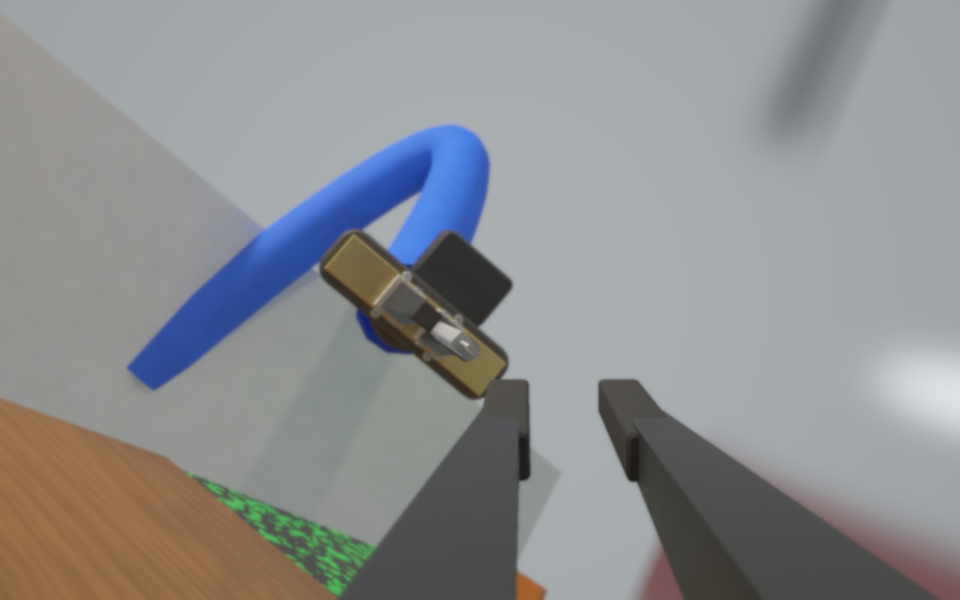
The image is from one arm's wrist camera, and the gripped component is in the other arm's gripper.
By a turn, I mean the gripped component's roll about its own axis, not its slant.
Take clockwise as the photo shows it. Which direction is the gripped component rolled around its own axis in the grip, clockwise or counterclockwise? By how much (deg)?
5.3° clockwise
